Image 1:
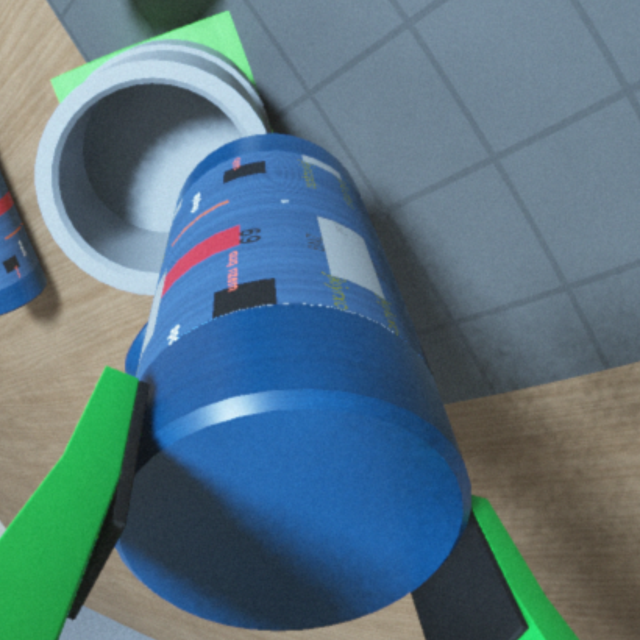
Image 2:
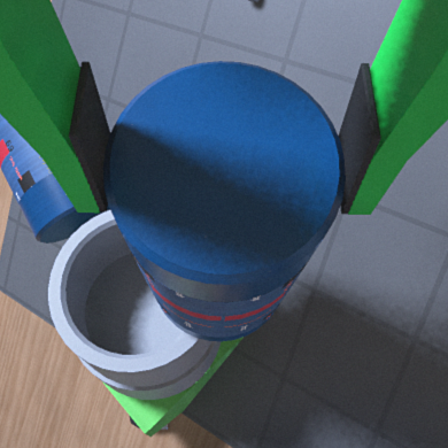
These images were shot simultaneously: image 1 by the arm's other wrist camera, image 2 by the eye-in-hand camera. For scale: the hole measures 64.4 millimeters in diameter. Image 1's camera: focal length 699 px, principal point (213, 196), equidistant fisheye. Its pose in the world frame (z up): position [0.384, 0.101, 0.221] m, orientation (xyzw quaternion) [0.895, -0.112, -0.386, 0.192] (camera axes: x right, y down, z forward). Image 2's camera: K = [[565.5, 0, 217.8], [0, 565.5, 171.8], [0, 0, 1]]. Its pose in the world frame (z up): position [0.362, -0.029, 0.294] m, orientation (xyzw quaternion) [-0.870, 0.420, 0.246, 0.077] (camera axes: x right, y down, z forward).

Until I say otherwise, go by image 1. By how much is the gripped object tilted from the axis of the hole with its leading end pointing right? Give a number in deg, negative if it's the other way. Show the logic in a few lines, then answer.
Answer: Leading end at (269, 222)
50 mm back along its center line: (275, 300)
If it were straight, that would be at (281, 283)
The difference has a component of 4.7 px left
At about 3.86 px/mm, that's 4.7 / 3.86 = 1.2 mm
Its rear end leans asin(1.2 / 50) = 1° that way, so its leading end points right
So: 1

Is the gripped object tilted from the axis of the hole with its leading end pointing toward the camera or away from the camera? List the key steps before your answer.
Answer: Leading end at (269, 222)
50 mm back along its center line: (275, 300)
If it were straight, that would be at (281, 283)
The difference has a component of 17.2 px away from the camera
At about 3.56 px/mm, that's 17.2 / 3.56 = 4.8 mm
Its rear end leans asin(4.8 / 50) = 6° that way, so its leading end points toward the camera
So: Toward

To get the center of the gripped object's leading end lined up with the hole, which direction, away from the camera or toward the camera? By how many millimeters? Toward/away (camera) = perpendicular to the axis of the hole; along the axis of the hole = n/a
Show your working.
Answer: Image 1: leading end at (269, 222), hole at (154, 183)
Image 2: leading end at (218, 273), hole at (134, 282)
Let g be the gap along the axis, d the offset away from image 1's camera, and s the offset to the right in image 1
s ≈ 37.8 mm
In image 1 it looks -0.5 mm out along the axis: 0.27 g + 0.92 d - 0.29 s = -0.5
In image 2 it looks -12.5 mm out along the axis: 0.32 g - 0.94 d - 0.09 s = -12.5
Solving: g = 2.7 mm, d = 10.6 mm
So: Toward, 10.6 mm
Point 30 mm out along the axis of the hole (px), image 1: (144, 210)
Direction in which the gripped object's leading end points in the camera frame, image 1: [0.04, -0.37, 0.93]
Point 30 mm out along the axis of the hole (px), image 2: (125, 261)
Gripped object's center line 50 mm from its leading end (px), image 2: (220, 244)
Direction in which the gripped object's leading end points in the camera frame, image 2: [-0.01, 0.38, 0.92]
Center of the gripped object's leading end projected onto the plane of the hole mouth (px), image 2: (218, 275)
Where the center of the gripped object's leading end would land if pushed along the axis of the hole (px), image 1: (268, 219)

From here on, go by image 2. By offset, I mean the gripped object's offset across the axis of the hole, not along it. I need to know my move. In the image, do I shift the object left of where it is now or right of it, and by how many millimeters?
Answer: Left of it, 38.8 mm

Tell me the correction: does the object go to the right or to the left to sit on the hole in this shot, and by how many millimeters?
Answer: To the left, 38.8 millimeters
